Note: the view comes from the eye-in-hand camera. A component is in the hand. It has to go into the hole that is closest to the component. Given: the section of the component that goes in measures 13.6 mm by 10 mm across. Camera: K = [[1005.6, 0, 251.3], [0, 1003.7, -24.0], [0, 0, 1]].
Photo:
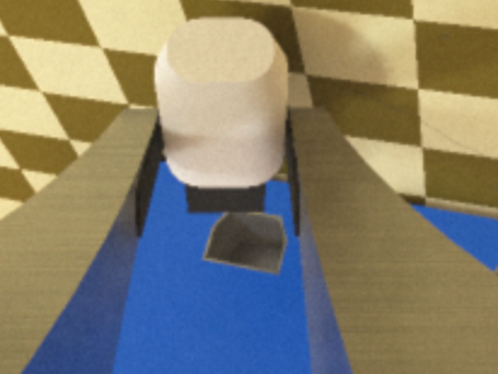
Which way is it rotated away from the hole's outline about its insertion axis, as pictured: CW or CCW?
CCW

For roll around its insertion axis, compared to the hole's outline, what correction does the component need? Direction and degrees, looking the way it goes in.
Clockwise 15°

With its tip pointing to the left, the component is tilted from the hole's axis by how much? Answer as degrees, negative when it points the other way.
+7

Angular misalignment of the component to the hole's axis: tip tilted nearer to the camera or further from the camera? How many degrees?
further, 5 degrees

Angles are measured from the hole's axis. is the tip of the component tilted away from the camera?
yes

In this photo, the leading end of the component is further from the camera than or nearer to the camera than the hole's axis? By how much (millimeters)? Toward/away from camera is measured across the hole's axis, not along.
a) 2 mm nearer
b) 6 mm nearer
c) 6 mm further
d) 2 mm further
d

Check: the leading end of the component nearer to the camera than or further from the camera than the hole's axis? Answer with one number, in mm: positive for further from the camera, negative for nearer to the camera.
+2

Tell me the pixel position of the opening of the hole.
(247, 239)

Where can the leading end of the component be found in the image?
(226, 187)

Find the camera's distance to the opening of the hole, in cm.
20.1 cm

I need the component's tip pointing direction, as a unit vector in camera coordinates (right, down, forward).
[0.00, 0.60, 0.80]

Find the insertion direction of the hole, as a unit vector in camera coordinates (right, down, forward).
[0.14, 0.63, 0.76]

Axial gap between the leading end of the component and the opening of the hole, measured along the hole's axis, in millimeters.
19 mm

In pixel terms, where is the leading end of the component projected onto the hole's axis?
(232, 194)

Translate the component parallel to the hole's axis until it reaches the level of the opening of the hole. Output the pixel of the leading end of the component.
(242, 232)
